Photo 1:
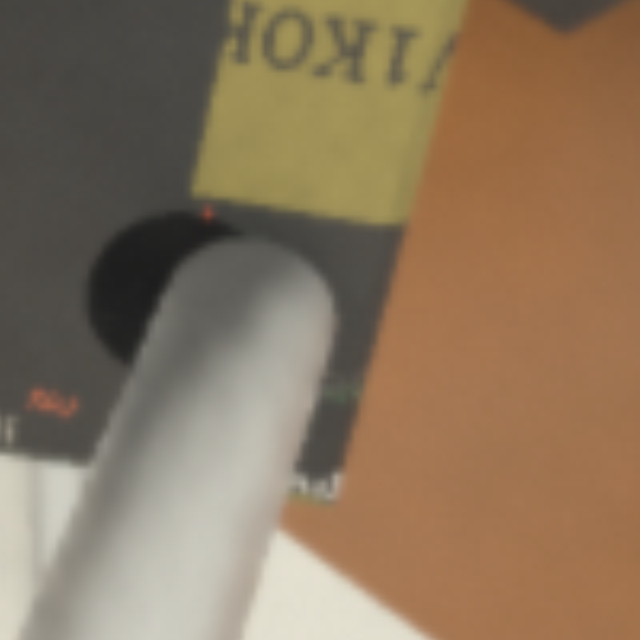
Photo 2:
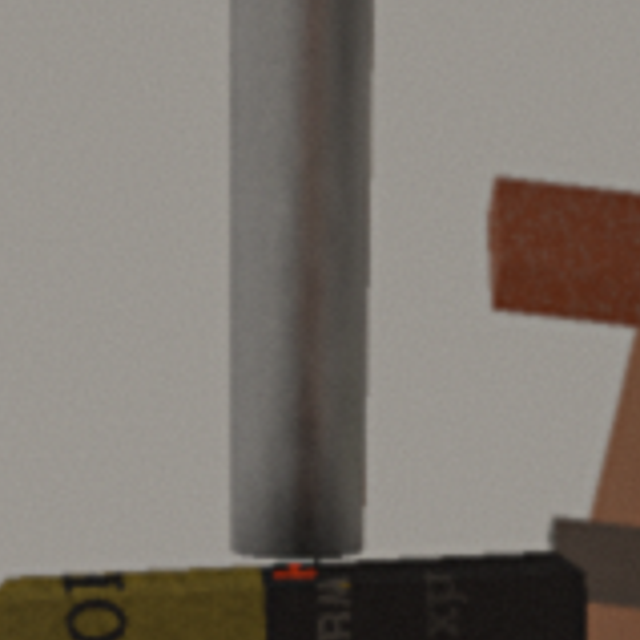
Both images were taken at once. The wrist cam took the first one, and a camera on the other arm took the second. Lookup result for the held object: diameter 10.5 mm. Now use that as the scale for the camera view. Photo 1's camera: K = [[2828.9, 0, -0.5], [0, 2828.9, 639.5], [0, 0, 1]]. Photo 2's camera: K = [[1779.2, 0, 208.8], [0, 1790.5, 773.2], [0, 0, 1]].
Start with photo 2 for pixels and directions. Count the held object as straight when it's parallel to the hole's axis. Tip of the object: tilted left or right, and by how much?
Left by 3°
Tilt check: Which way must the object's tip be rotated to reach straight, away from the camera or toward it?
The tip must be rotated 11° toward the camera.
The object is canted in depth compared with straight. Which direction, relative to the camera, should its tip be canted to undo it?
Toward the camera
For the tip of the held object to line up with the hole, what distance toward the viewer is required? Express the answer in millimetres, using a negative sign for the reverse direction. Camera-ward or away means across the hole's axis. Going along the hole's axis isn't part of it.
+4.2
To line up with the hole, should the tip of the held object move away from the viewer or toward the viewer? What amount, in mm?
toward, 4.2 mm
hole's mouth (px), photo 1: (177, 297)
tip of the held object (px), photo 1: (248, 318)
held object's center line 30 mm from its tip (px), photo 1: (159, 561)
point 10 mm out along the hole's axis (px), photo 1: (181, 371)
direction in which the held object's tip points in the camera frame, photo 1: [0.23, -0.51, 0.83]
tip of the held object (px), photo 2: (297, 549)
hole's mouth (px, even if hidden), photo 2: (308, 570)
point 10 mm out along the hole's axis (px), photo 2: (302, 436)
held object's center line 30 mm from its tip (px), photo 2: (300, 141)
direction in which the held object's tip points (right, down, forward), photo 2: [0.01, 0.96, 0.28]
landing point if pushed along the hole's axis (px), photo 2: (298, 571)
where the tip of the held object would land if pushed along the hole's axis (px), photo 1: (247, 306)
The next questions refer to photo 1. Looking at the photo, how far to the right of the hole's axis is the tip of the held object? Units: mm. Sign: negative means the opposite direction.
+4.2
